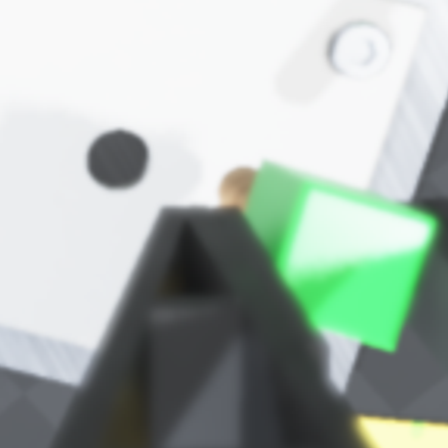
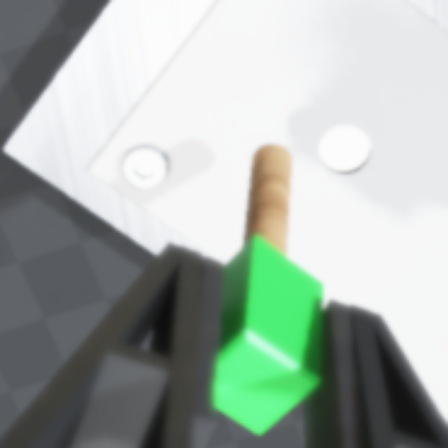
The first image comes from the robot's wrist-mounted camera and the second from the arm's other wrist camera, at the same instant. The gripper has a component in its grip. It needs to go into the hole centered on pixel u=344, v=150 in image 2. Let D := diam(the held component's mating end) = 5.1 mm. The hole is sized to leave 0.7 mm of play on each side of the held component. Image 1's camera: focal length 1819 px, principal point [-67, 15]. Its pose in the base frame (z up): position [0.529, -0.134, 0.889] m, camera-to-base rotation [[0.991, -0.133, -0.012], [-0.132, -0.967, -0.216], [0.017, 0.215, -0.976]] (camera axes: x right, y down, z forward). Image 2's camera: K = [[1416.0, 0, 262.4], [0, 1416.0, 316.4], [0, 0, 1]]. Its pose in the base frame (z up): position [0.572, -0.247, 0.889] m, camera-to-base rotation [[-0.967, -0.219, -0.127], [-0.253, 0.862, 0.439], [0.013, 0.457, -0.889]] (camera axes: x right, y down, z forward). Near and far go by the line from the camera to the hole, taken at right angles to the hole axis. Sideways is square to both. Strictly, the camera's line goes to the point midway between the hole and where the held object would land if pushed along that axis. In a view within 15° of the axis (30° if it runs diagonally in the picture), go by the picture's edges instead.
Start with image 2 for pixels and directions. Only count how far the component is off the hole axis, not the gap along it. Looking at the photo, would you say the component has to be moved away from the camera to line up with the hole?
Yes
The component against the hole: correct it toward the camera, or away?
away
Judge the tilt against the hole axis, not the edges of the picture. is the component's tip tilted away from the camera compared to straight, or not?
no
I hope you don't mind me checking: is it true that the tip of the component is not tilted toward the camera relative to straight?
No
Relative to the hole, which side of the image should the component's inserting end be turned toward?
Left
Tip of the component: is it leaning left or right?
Right.
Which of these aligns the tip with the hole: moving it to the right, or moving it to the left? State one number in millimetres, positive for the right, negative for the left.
9.1
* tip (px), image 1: [244, 192]
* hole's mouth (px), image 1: [118, 160]
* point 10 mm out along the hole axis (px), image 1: [131, 191]
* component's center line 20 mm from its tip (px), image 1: [288, 222]
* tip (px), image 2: [271, 161]
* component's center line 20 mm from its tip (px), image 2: [263, 257]
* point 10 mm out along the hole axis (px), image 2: [350, 179]
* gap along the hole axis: 12.1 mm
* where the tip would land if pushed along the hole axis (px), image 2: [270, 126]
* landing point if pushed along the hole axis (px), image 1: [221, 153]
